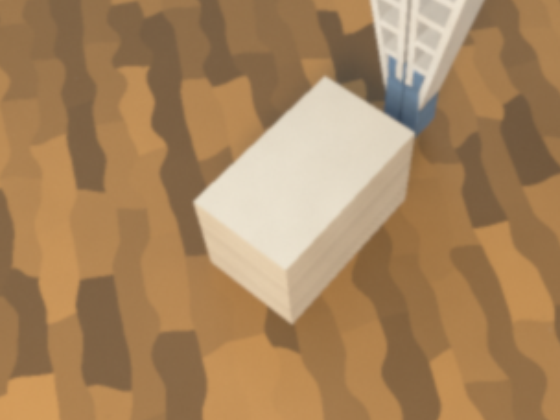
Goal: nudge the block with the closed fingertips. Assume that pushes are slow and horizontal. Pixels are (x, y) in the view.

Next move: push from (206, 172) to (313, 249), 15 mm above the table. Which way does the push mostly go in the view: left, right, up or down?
right

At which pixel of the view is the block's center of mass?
(308, 200)

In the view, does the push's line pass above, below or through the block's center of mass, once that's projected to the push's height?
Below it

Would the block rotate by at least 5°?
Yes
